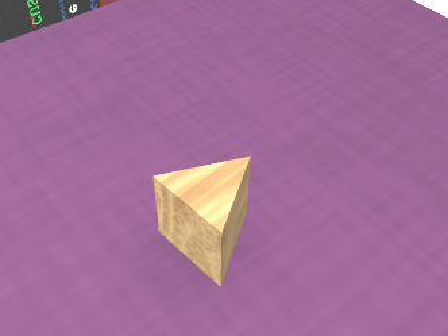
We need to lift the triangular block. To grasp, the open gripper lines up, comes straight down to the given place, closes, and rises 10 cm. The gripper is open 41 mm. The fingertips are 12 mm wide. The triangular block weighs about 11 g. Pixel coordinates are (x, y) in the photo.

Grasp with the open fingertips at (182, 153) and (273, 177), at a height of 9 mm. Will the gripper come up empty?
Yes.
